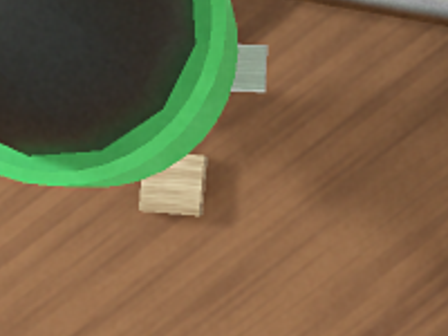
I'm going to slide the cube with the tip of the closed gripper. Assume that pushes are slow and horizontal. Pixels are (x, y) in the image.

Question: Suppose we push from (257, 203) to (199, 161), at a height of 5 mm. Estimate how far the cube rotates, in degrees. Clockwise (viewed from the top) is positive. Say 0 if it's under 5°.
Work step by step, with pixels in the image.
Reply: In the image, it goes mostly left.
The center of mass is at (173, 183).
The push's line passes above the center of mass.
Pushing left, above the center of mass, turns it counterclockwise.
Answer: -21
